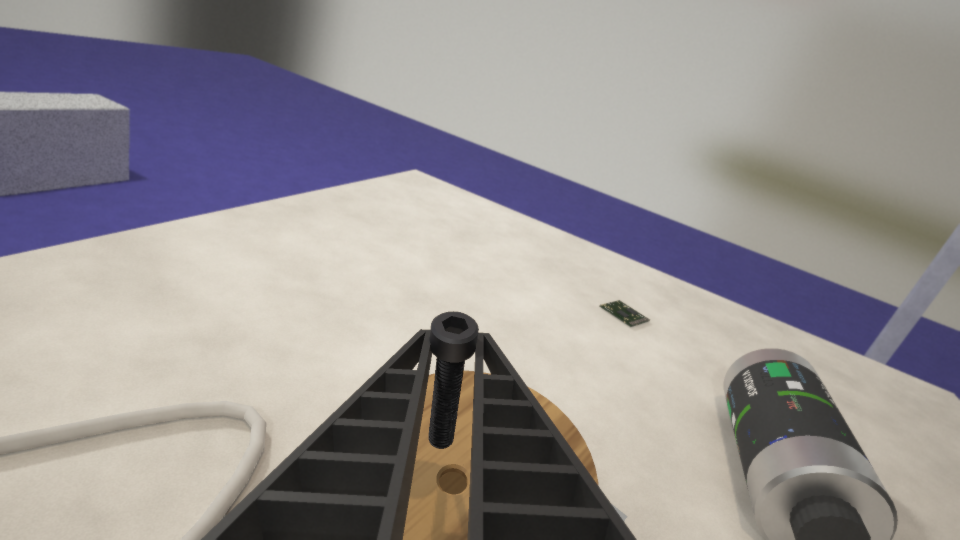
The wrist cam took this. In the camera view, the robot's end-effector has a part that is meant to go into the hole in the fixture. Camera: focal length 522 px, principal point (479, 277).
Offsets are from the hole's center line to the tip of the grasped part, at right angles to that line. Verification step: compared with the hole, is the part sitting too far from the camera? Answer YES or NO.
YES
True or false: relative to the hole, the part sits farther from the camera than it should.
True
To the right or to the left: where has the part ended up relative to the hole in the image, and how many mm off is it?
To the left, 5.8 mm
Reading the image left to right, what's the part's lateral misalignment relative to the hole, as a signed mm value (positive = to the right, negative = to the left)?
-5.8 mm
